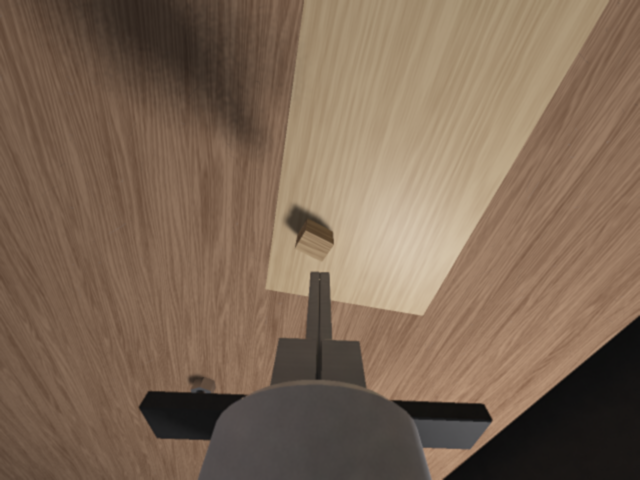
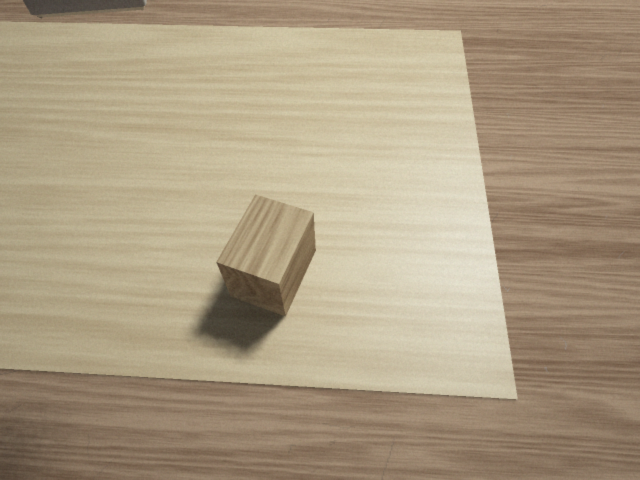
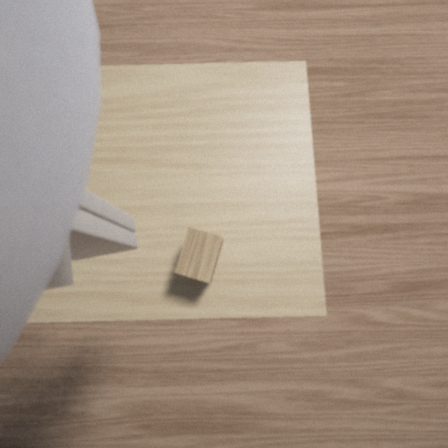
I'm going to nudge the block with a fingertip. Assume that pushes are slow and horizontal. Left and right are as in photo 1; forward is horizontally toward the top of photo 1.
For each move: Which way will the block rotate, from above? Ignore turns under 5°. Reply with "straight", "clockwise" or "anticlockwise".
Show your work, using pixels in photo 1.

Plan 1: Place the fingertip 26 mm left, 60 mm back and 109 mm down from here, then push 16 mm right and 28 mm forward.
Center of mass: [314, 239]
Path: [297, 263] to [311, 242]
The line of the push goes through the center of mass.
That leaves almost no lever to turn it.
Answer: straight
